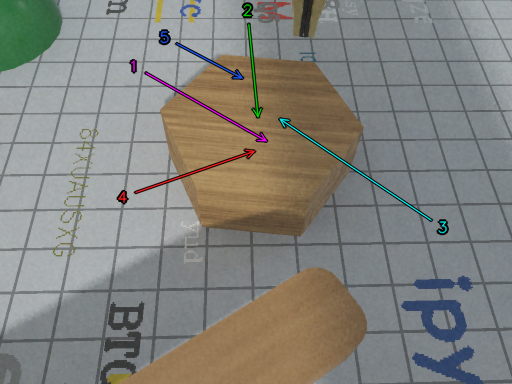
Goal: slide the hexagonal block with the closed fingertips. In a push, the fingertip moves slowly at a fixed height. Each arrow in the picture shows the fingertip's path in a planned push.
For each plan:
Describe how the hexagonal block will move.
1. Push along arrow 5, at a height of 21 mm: It slides, and turns clockwise by about 10° (seen from above).
